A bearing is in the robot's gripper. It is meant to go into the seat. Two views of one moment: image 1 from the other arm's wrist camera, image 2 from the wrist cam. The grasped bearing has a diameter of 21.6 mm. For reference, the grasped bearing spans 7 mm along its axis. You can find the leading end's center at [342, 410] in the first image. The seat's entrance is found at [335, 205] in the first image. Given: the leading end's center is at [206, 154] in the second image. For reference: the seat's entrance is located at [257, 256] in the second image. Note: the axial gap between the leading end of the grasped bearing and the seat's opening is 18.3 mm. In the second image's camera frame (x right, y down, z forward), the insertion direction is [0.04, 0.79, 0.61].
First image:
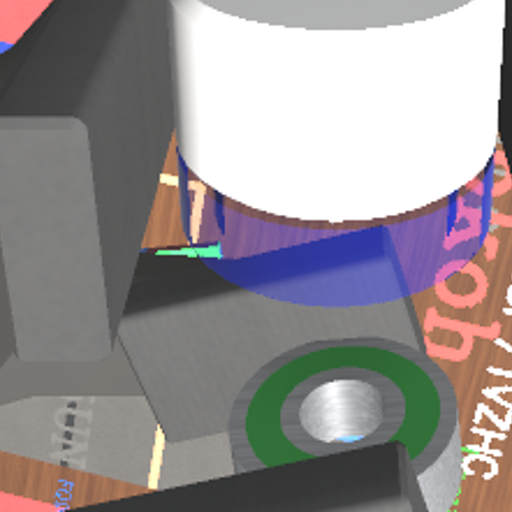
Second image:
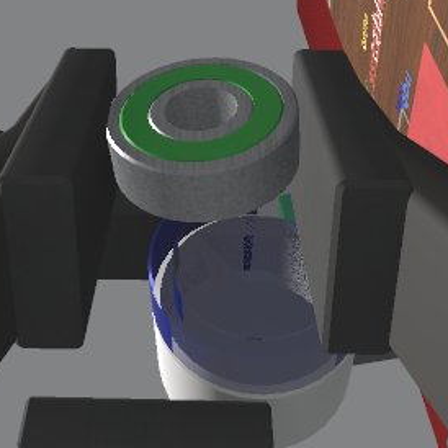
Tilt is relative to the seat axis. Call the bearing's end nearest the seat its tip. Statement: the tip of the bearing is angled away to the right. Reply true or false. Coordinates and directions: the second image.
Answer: true
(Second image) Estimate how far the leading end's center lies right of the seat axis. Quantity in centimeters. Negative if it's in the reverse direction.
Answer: -0.63
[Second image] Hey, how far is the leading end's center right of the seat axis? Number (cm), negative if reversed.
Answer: -0.63
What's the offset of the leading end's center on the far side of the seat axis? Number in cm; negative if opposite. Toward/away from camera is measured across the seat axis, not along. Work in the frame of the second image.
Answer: 0.04
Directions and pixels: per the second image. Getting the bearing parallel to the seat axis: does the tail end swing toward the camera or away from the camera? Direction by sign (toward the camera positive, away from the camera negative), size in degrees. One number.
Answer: 6
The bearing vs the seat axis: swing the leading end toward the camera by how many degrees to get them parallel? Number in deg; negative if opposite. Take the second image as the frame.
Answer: -6
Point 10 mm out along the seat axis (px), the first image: [335, 293]
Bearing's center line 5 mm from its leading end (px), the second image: [202, 119]
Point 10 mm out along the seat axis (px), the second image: [259, 205]
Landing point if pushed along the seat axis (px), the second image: [209, 252]
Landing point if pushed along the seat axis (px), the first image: [343, 247]
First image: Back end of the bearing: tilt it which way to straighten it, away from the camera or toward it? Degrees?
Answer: Away from the camera, 4°
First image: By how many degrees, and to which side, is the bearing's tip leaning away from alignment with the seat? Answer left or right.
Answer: 6 degrees, left
